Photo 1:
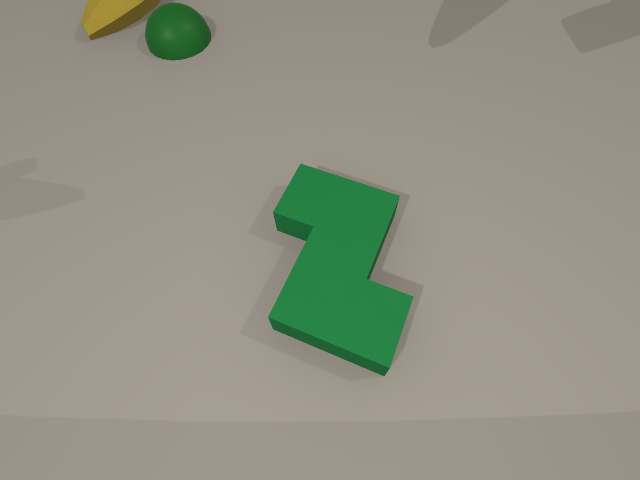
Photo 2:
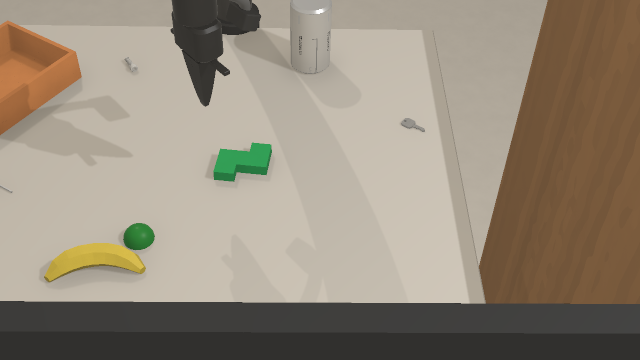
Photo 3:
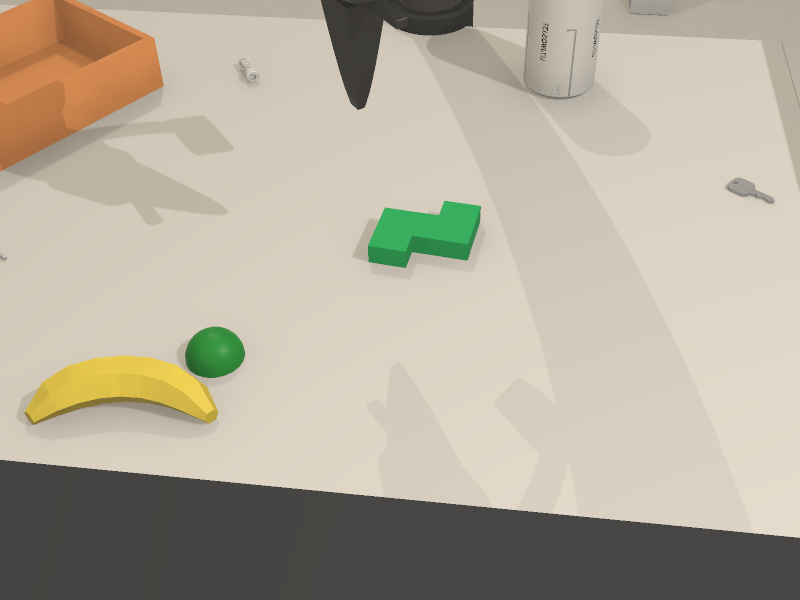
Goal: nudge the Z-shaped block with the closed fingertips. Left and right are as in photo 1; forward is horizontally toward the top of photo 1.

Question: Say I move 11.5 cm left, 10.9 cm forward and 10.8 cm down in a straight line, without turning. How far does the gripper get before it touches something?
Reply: All the way
